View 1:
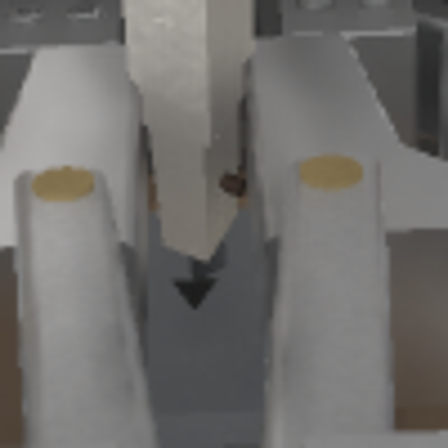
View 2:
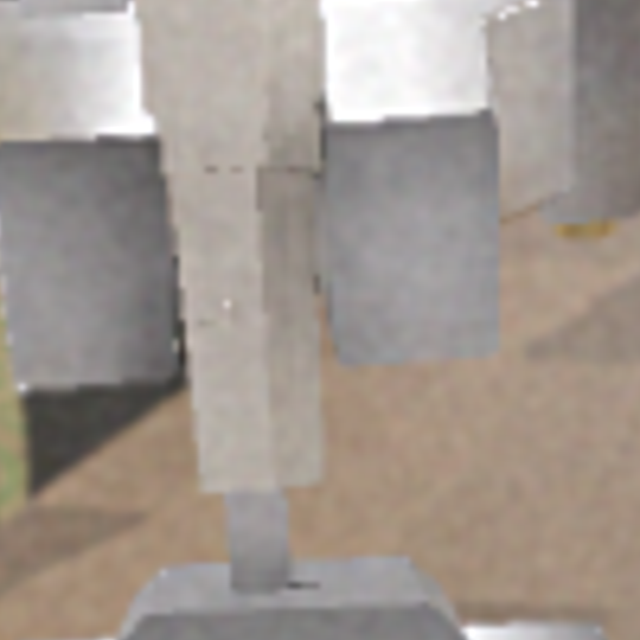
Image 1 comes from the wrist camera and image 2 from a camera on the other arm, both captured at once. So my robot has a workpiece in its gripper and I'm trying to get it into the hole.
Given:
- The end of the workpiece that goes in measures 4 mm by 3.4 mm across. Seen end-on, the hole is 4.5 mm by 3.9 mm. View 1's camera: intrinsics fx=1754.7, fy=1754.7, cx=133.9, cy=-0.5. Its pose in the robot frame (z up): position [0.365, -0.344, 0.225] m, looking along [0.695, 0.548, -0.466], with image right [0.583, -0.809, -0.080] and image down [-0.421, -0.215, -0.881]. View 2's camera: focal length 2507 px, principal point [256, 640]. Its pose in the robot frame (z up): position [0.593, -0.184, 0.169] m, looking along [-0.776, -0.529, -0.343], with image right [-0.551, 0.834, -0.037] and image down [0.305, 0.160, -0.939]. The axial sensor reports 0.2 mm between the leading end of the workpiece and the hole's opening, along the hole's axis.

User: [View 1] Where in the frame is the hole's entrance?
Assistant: [194, 289]
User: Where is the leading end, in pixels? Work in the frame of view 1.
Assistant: [202, 268]
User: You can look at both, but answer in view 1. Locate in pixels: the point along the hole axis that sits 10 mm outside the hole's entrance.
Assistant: [188, 219]
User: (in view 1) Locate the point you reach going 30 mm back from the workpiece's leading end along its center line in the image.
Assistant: [192, 51]
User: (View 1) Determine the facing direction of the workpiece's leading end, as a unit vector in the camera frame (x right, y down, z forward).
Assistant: [0.06, 0.73, 0.68]
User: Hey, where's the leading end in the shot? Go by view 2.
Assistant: [270, 589]
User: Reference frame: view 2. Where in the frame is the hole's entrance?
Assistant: [283, 586]
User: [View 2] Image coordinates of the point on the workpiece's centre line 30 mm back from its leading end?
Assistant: [235, 70]
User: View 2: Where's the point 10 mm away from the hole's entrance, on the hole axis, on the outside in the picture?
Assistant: [277, 418]
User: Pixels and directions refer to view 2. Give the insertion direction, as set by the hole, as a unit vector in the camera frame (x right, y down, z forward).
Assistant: [0.04, 0.99, 0.14]
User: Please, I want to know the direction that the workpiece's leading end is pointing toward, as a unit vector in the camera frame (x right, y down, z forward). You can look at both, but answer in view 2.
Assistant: [0.07, 0.99, 0.08]
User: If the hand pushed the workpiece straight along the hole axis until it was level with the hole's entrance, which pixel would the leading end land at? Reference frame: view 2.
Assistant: [270, 592]
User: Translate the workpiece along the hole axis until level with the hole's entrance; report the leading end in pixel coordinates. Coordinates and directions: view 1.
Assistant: [202, 269]
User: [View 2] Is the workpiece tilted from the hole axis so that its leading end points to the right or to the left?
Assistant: Right
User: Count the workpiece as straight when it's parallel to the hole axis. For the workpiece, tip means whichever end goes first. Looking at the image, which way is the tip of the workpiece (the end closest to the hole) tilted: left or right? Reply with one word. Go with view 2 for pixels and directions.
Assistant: right
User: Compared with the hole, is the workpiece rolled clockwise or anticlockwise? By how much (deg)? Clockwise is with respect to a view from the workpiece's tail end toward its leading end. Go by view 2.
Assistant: Can't tell exactly from this view: somewhere between 32° clockwise and 2° anticlockwise. I'd look again from closer, or from another side.
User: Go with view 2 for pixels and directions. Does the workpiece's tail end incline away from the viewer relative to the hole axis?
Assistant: Yes
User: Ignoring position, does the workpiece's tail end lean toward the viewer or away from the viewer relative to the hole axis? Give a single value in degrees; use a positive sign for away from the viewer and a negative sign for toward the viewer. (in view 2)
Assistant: 3
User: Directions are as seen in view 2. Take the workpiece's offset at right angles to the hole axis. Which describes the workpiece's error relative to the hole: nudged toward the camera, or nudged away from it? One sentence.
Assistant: It's nudged toward the camera.
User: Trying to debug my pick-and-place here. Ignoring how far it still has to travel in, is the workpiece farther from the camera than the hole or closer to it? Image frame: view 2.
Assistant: Closer
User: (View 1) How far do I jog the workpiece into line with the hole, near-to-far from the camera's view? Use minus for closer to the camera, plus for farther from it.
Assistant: -2.5 mm
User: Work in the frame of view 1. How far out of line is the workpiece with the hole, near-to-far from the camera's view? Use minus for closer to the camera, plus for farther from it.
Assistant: +2.5 mm
